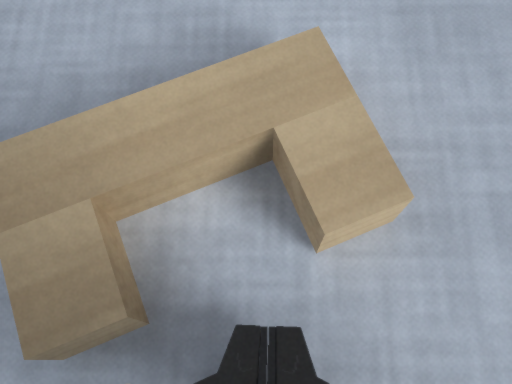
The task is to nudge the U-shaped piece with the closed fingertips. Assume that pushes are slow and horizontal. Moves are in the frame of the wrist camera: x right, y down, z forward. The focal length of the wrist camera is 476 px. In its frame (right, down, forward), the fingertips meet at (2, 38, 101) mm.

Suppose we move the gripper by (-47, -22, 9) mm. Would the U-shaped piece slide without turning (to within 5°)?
No.

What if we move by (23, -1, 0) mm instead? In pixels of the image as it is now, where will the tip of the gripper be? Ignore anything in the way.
(376, 365)
